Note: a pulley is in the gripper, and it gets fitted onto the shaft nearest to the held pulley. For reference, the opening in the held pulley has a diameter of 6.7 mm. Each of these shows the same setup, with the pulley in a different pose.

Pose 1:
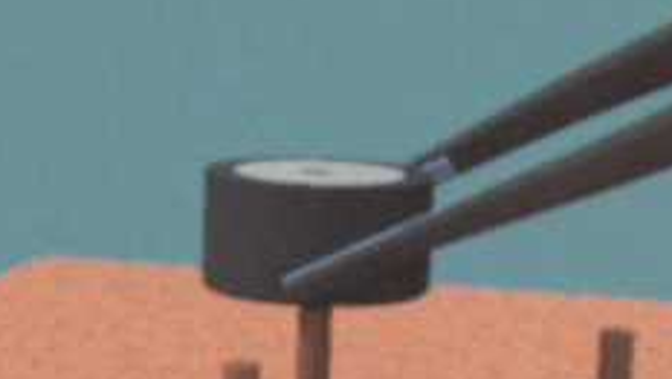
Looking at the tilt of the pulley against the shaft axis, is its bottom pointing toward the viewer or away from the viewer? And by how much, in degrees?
0°
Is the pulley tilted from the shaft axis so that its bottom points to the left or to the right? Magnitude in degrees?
0°
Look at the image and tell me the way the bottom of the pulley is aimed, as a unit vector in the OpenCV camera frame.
[-0.04, 0.98, 0.20]
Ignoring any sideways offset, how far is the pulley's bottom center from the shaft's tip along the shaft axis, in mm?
4 mm

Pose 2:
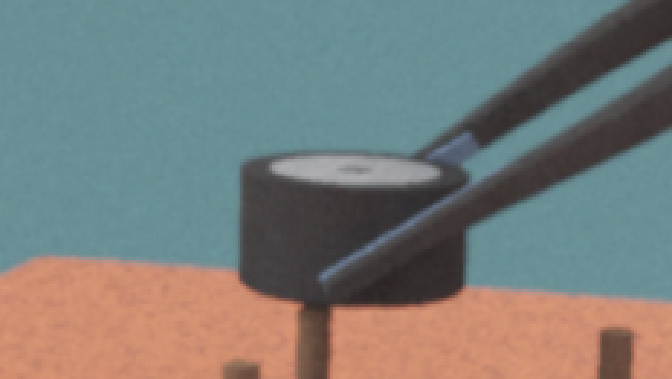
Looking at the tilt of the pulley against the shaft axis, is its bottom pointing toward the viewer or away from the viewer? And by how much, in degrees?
2° away
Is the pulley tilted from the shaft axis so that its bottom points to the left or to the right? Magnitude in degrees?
0°
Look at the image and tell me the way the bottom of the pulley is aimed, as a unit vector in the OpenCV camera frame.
[-0.04, 0.97, 0.23]
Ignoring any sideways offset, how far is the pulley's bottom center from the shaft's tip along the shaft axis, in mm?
4 mm

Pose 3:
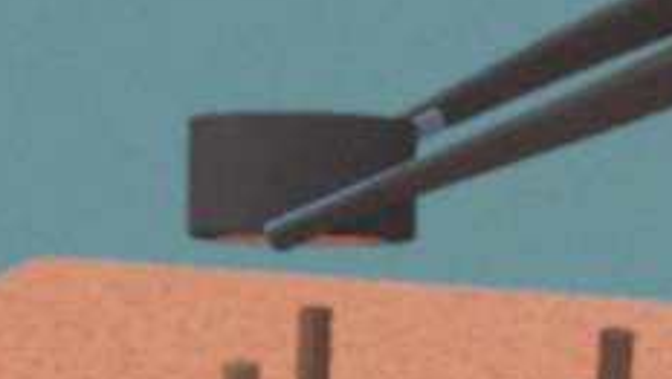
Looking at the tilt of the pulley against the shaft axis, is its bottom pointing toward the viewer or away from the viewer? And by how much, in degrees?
12° toward
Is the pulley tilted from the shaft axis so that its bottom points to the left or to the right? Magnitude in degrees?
1° right
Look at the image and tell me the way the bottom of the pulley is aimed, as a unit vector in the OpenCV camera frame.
[-0.02, 1.00, 0.00]
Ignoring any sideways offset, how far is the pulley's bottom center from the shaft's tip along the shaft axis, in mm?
13 mm

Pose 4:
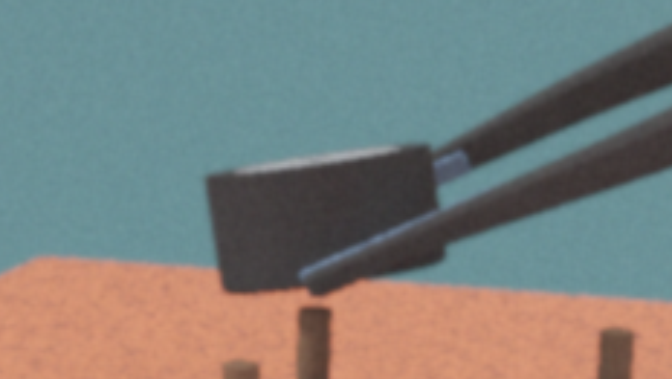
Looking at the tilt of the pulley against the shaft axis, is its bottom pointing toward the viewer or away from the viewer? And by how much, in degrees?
5° toward
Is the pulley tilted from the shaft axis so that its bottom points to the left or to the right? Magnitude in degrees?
11° right
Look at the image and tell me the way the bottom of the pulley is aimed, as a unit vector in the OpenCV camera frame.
[0.14, 0.98, 0.12]
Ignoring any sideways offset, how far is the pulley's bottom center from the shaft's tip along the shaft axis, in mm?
6 mm

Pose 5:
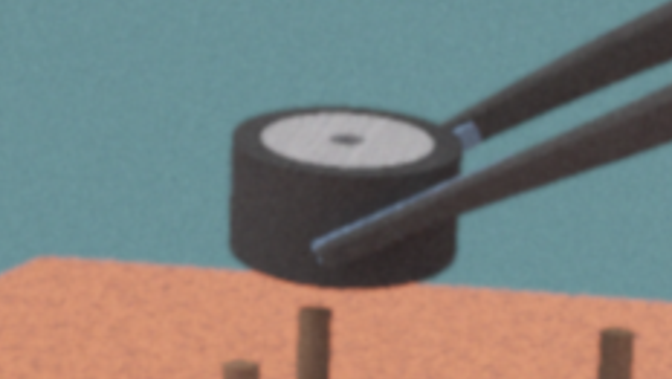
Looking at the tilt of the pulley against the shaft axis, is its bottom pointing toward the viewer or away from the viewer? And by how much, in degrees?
10° away
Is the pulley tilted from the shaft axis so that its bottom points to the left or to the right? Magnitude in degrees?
1° left
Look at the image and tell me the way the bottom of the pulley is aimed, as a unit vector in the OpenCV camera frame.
[-0.06, 0.93, 0.37]
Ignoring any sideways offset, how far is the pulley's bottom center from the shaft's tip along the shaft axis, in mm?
10 mm

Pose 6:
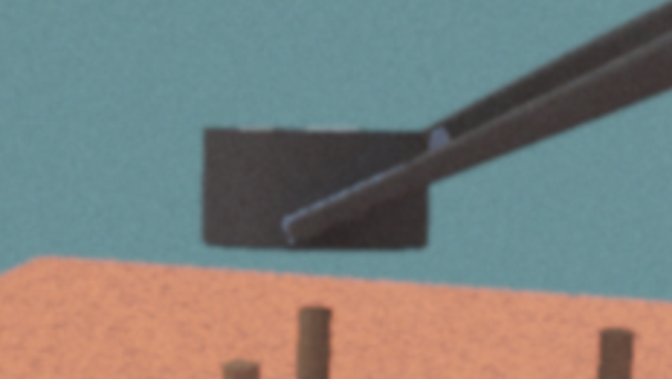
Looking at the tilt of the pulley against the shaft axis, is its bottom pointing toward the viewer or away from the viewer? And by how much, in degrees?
6° toward
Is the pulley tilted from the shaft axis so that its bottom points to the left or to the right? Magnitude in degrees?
1° right
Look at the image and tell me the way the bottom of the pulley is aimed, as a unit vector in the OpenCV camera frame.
[-0.02, 1.00, 0.08]
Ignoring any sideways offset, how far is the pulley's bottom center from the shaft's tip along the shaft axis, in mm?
11 mm

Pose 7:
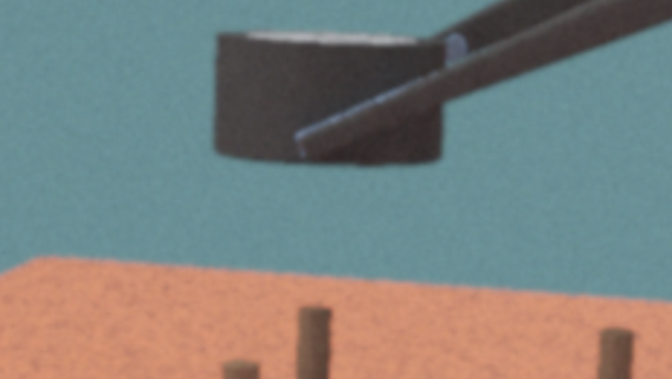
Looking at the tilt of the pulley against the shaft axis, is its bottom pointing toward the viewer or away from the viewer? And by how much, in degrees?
2° toward
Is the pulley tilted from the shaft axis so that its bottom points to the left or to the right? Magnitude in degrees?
0°
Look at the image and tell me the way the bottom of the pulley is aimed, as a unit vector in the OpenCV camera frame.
[-0.04, 0.99, 0.15]
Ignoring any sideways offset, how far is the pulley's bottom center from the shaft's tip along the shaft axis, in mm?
28 mm
